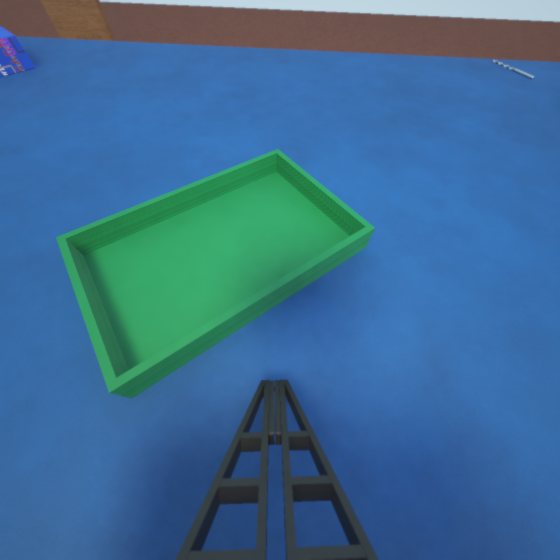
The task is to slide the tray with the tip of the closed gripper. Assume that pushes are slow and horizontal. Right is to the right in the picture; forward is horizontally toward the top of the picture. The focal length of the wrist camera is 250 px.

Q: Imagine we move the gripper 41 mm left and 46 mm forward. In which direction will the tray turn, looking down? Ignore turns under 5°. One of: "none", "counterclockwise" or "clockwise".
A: clockwise

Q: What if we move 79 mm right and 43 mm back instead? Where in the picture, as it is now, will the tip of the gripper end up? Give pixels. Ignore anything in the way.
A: (491, 511)

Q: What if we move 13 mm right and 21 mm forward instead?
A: (300, 339)

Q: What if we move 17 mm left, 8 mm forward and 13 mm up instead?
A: (233, 358)

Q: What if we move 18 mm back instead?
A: (272, 431)
